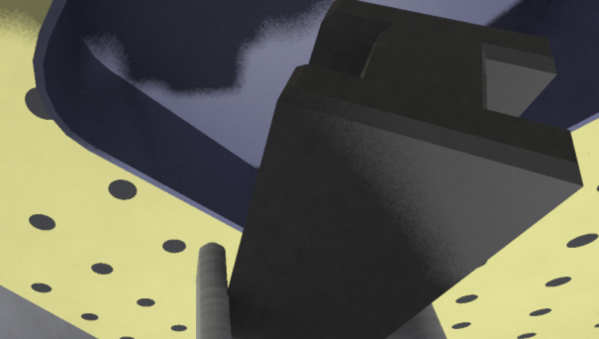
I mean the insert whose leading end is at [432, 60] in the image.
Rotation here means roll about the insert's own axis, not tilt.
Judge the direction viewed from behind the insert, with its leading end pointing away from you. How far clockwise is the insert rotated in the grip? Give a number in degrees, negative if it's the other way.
-25

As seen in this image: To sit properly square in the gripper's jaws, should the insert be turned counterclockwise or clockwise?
counterclockwise

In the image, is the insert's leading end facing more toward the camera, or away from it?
toward
